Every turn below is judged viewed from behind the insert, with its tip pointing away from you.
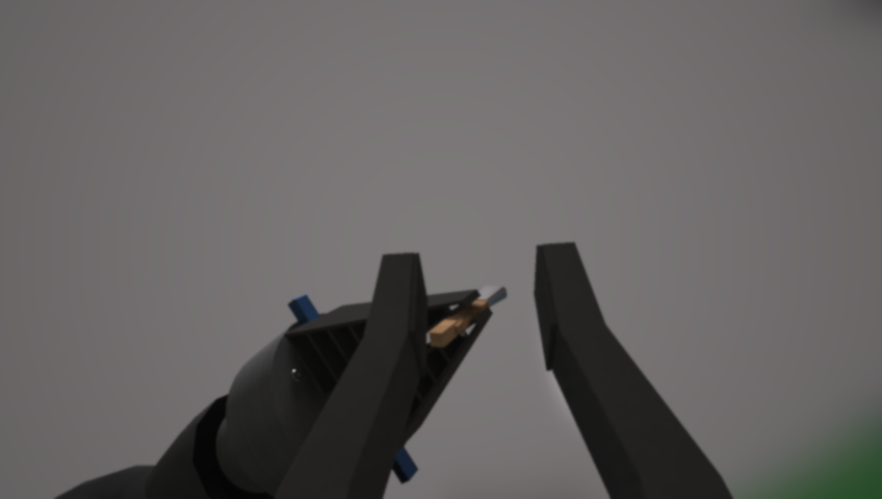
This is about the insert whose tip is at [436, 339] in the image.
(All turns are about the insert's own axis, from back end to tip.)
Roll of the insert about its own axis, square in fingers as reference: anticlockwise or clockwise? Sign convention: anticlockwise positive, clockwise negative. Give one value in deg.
31.6

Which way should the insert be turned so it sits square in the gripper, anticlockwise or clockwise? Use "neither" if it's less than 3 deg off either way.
Clockwise
